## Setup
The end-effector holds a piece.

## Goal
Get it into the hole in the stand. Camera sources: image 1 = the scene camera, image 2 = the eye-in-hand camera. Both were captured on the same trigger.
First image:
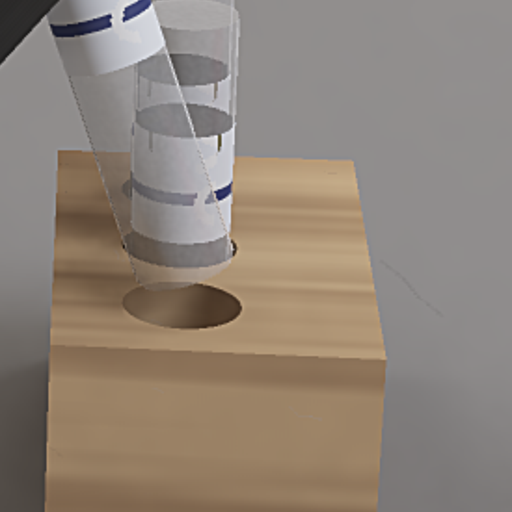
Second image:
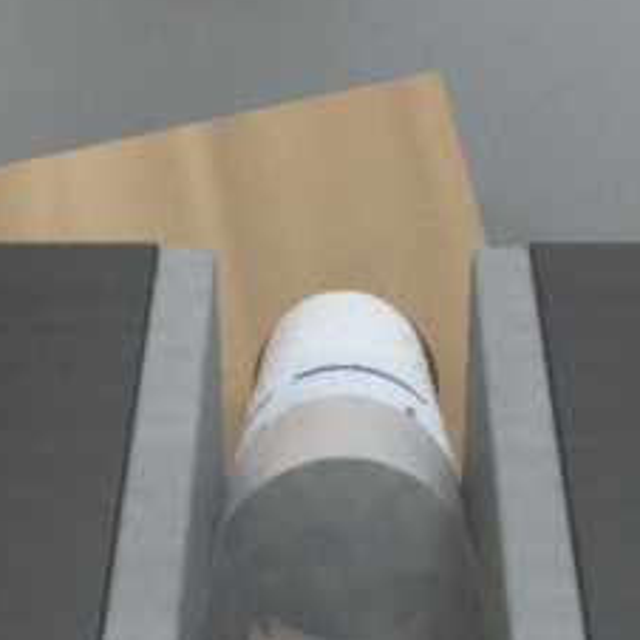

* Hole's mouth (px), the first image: (181, 304)
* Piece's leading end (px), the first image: (187, 271)
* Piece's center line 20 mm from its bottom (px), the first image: (129, 98)
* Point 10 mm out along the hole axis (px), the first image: (185, 218)
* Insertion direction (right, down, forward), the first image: [0.01, 0.95, 0.31]
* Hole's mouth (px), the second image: (345, 388)
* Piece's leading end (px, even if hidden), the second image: (343, 371)
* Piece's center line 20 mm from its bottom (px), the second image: (344, 436)
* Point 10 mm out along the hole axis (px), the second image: (347, 359)
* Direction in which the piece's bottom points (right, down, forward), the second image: [0.00, 0.08, 1.00]
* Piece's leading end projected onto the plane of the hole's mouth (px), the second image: (343, 382)
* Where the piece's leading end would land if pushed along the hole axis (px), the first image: (185, 304)
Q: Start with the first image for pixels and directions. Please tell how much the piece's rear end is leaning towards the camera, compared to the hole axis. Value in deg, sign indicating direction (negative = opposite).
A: -5
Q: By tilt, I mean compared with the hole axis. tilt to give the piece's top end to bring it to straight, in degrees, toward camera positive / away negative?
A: +5°
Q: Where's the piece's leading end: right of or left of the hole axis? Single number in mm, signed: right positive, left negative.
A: 0
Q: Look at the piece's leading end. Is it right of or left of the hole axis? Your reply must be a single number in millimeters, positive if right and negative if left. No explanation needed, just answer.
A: 0
